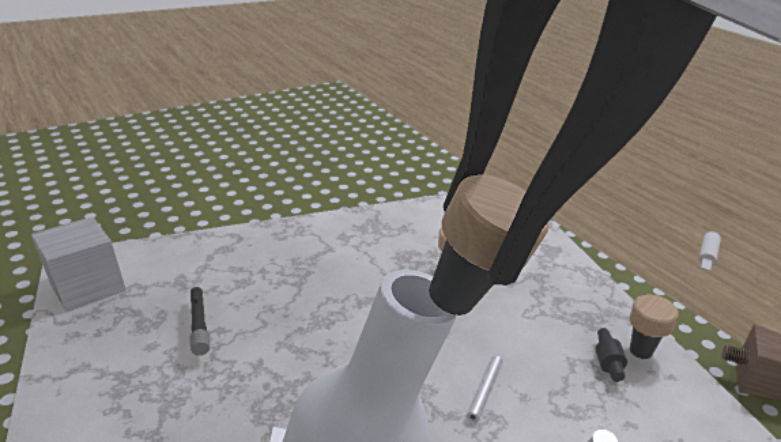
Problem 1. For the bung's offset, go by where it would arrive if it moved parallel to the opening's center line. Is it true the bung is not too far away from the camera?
Yes

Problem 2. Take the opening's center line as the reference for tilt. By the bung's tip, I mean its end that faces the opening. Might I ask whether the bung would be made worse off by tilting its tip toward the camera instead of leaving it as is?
No

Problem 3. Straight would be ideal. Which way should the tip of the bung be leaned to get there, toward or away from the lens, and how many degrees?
Toward the lens, 5°

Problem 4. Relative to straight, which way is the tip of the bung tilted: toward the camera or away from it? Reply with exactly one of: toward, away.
away

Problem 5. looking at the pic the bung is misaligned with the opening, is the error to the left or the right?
to the right

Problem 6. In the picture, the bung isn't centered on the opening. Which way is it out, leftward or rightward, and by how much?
Rightward, 8.3 mm

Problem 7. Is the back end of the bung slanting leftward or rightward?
It slants rightward.
